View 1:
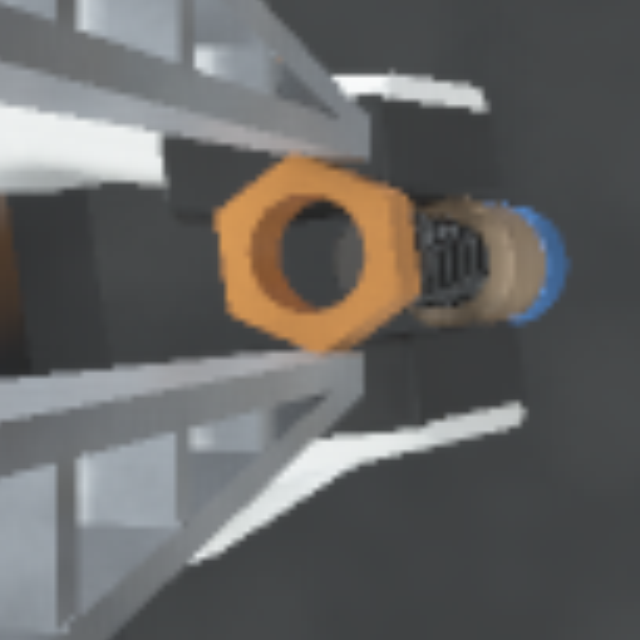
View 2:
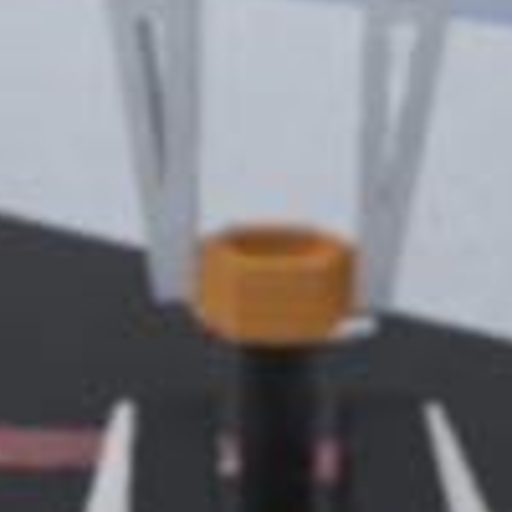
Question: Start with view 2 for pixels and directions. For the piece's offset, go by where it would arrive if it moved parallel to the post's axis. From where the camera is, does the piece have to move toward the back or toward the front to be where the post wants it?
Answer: back

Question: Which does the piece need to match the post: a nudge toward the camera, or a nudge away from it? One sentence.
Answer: It needs a nudge away from the camera.
